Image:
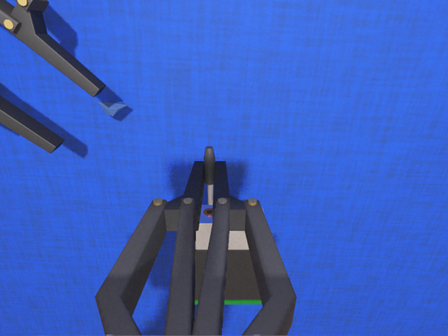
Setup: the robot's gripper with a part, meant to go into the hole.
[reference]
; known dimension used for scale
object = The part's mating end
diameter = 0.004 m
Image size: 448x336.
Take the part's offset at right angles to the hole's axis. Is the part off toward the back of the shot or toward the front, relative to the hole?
Toward the front
